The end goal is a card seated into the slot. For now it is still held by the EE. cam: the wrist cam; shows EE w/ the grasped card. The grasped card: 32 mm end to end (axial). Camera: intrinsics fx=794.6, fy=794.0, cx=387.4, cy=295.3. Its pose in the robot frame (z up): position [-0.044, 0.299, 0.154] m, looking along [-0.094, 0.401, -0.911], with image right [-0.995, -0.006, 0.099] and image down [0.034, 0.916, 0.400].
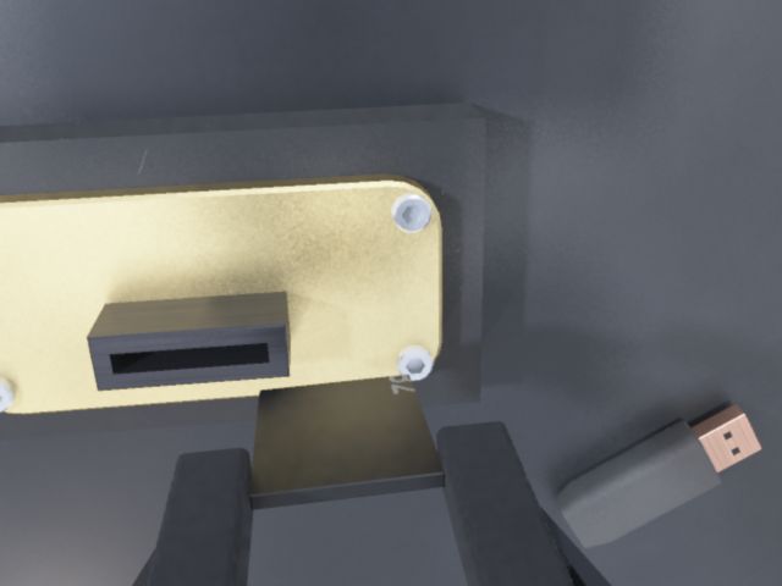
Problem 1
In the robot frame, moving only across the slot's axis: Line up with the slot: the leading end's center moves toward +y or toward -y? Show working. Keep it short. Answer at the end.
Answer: Move to the right ≈ -23.7 mm, along [-0.99, 0.14, 0.00]
Move further from the camera ≈ 1.0 mm, along [0.14, 0.99, 0.00]
y: -23.7 × 0.14 + 1.0 × 0.99 = -2.3 mm
Answer: -y

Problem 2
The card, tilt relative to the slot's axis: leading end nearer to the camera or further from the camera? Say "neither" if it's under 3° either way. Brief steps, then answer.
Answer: Leading end at (335, 387)
30 mm back along its center line: (347, 483)
If it were straight, that would be at (344, 507)
The difference has a component of 23.1 px nearer to the camera
At about 6.56 px/mm, that's 23.1 / 6.56 = 3.5 mm
Its rear end leans asin(3.5 / 30) = 7° that way, so its leading end points further from the camera
Answer: further

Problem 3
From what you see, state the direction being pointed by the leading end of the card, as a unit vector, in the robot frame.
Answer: [0.01, 0.12, -0.99]

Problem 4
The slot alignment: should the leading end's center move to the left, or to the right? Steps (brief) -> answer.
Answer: Leading end at (335, 387), slot at (190, 358)
Gap along the axis ≈ 7.7 mm
Pushed straight in, it lands at (333, 364)
Its miss has a component of 143.1 px to the right
Scale that way ≈ 6.04 px/mm
Offset = 143.1 / 6.04 = 23.7 mm
Answer: left

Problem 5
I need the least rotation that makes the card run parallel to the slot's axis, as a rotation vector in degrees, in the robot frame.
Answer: [-7, 1, 0]

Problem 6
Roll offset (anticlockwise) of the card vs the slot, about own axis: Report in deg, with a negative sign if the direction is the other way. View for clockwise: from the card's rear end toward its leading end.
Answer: 1

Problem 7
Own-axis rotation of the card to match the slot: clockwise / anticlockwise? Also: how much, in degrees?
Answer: clockwise, 1°

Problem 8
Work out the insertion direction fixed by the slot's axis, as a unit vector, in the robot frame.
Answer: [0.00, 0.00, -1.00]

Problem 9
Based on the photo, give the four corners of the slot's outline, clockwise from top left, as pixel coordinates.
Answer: (109, 354), (267, 342), (269, 362), (113, 374)

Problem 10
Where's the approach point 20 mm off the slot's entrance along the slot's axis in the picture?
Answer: (172, 424)

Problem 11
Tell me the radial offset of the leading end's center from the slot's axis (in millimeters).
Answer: 23.7 mm
